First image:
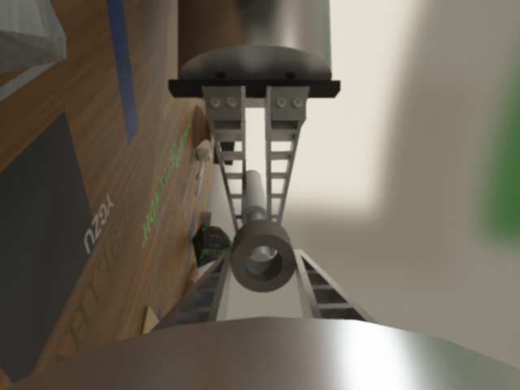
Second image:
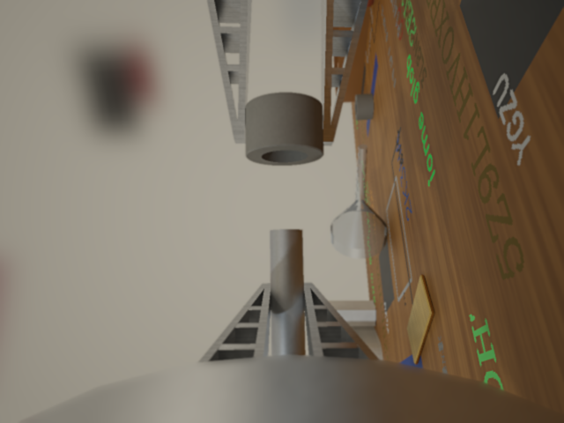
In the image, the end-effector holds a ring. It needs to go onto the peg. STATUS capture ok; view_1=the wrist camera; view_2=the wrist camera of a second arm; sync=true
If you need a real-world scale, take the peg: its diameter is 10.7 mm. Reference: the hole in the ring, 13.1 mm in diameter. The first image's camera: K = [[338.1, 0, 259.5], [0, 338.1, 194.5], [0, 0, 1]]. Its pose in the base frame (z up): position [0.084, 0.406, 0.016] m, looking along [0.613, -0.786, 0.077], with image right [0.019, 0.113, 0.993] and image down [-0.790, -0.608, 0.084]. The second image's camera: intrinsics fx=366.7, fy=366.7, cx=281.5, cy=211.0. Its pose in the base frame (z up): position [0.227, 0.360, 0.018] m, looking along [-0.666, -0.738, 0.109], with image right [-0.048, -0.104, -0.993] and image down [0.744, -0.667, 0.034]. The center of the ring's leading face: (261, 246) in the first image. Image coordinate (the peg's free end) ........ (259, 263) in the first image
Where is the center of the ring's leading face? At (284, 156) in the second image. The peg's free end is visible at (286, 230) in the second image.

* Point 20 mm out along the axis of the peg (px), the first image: (261, 288)
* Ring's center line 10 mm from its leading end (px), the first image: (262, 258)
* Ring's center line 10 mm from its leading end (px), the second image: (284, 122)
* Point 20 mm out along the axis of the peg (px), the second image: (285, 169)
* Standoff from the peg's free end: 19.5 mm
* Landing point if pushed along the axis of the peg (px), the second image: (285, 226)
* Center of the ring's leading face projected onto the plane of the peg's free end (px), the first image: (259, 226)
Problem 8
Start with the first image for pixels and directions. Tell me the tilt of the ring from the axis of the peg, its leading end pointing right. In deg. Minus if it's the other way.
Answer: 0
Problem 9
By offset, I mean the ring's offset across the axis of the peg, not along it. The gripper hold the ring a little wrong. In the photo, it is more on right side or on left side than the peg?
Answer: Right side
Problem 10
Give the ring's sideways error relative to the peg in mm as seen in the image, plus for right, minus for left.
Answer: +1.7 mm
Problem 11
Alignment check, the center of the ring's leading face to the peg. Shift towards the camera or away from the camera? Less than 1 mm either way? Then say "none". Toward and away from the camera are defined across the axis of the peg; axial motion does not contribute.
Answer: Away
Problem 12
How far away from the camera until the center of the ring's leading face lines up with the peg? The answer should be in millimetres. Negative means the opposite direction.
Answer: 17.8
